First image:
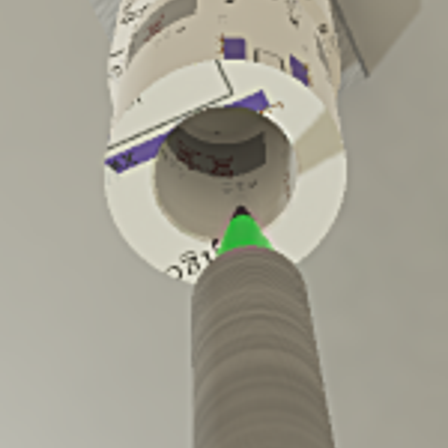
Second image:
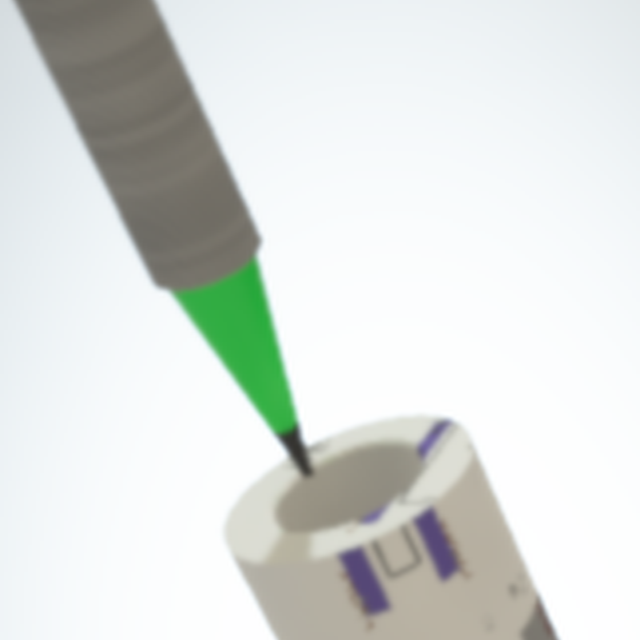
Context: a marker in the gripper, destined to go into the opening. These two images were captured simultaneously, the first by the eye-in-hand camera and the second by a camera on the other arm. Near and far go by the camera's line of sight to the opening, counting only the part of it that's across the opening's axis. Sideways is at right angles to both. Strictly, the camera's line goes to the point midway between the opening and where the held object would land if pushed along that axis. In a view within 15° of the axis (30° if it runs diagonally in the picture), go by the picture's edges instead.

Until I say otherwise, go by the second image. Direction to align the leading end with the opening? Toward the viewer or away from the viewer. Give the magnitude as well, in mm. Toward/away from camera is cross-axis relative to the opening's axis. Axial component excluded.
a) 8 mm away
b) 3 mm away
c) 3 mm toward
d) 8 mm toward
c
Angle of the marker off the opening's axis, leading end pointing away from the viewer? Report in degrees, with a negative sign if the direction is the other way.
+4
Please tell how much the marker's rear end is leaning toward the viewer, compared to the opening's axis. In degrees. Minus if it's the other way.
+4
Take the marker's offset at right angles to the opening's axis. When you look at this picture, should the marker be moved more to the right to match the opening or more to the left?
right
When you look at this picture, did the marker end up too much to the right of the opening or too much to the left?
left
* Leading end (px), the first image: x=240, y=210
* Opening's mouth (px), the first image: x=226, y=174
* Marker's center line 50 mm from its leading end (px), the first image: x=257, y=383
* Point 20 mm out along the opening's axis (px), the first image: x=226, y=240
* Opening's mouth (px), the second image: x=347, y=485
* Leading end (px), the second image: x=308, y=474
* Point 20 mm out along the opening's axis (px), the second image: x=277, y=338
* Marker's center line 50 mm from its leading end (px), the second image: x=128, y=91
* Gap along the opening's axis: 2 mm
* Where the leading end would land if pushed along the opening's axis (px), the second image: x=314, y=488
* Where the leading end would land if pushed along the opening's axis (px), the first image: x=240, y=203
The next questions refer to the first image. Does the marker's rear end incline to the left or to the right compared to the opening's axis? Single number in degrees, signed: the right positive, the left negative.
+1
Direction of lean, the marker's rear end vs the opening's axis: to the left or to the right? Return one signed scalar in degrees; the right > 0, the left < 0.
+1
